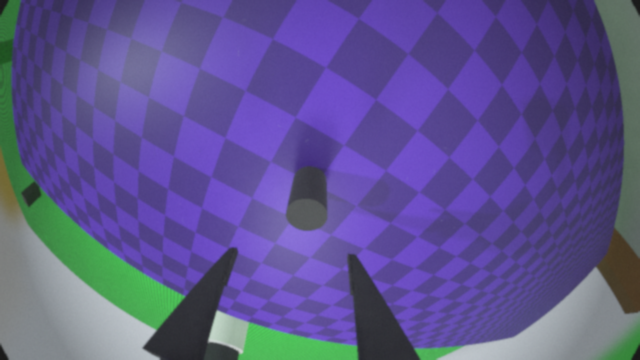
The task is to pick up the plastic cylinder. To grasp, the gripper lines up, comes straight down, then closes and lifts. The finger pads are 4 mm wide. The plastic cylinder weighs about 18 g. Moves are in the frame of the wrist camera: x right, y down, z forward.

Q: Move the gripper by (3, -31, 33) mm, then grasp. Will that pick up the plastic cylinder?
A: Yes.

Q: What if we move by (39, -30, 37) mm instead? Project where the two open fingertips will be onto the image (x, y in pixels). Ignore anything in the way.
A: (308, 194) and (394, 196)

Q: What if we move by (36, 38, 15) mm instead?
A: (303, 297) and (394, 295)
